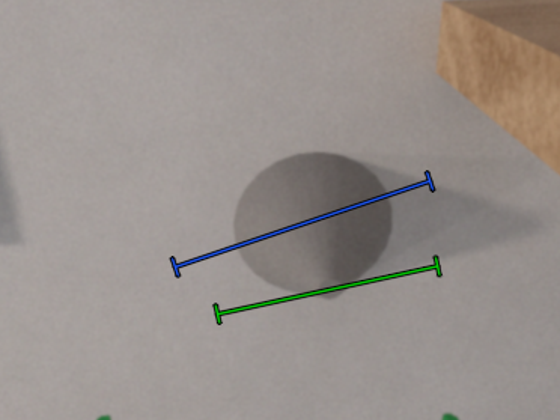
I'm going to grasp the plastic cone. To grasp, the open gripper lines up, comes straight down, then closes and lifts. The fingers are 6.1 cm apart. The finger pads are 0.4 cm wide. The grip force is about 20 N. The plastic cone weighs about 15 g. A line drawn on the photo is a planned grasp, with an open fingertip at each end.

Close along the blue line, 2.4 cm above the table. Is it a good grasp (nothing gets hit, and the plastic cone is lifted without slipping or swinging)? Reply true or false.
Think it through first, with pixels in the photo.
Open fingertips: [175, 267] and [429, 181]
Way in: clear.
Between the pads: nothing. They close 0.6 cm to the side of it.
Answer: false
